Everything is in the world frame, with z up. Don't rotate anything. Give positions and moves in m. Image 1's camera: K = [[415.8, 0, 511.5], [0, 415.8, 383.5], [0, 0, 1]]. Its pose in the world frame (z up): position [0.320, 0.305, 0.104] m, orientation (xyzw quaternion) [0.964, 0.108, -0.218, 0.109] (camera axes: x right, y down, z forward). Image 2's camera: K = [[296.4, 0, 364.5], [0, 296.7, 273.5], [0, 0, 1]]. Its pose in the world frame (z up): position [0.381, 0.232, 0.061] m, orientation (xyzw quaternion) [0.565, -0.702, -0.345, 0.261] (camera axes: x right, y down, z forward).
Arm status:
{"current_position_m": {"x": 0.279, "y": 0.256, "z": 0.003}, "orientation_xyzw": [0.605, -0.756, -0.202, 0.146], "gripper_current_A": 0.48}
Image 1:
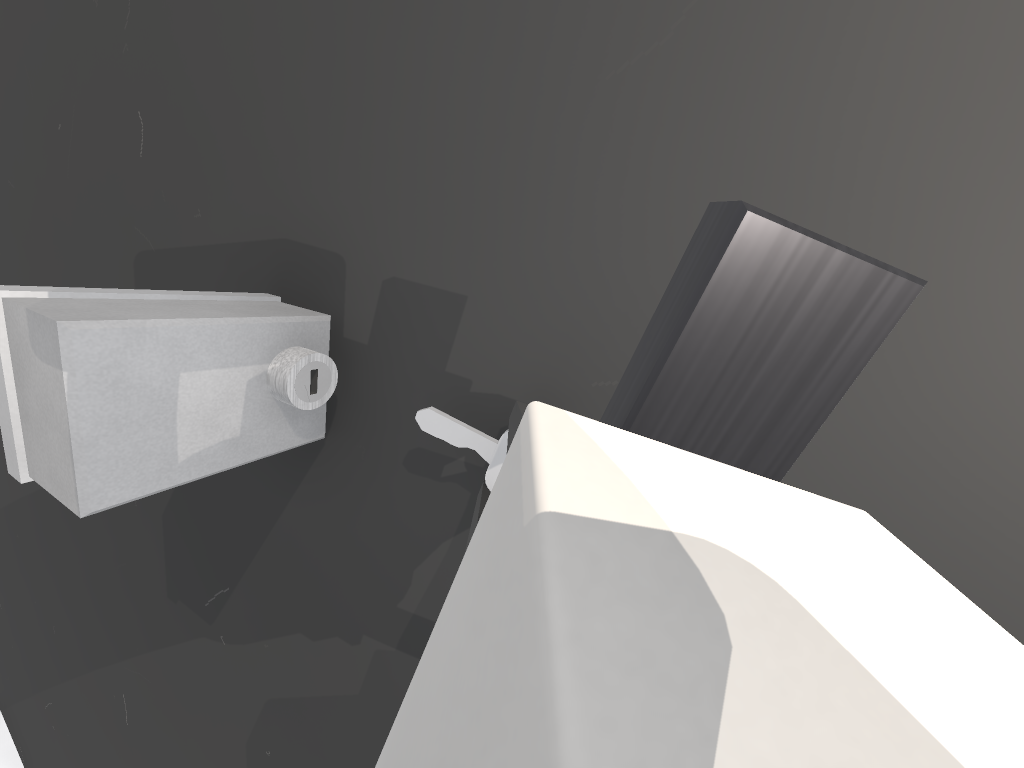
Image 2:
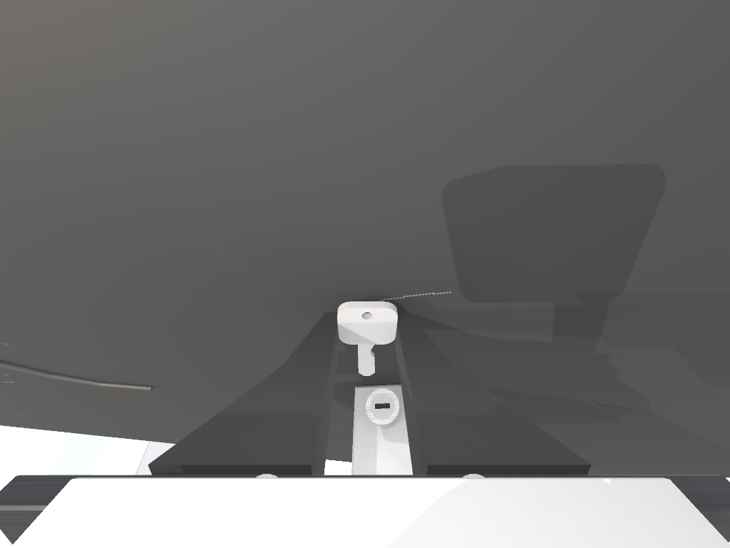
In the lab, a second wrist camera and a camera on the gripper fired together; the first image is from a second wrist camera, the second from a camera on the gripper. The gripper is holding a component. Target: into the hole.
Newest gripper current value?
0.48 A
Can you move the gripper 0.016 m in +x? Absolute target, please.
{"x": 0.295, "y": 0.256, "z": 0.003}
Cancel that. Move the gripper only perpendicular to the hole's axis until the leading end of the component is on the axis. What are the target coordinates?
{"x": 0.279, "y": 0.256, "z": 0.007}
